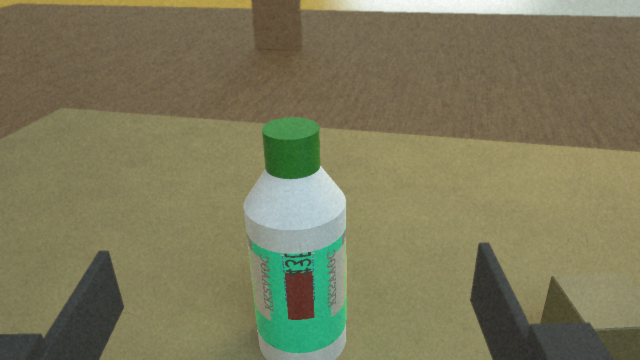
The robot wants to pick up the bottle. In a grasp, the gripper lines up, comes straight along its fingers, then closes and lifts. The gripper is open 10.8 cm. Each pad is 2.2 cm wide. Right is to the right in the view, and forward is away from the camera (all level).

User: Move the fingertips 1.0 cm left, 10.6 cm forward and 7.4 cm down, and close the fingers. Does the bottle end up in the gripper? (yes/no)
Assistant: yes

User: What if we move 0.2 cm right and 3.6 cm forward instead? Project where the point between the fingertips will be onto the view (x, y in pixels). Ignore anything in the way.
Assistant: (304, 211)

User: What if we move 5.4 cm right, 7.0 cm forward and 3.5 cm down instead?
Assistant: (422, 233)

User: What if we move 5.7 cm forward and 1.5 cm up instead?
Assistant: (299, 149)

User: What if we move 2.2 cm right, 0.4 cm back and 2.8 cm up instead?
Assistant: (372, 199)

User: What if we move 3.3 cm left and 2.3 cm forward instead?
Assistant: (203, 233)

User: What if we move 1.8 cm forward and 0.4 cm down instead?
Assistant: (297, 250)

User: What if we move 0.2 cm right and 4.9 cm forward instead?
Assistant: (305, 193)

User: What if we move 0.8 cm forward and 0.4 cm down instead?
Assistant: (296, 268)
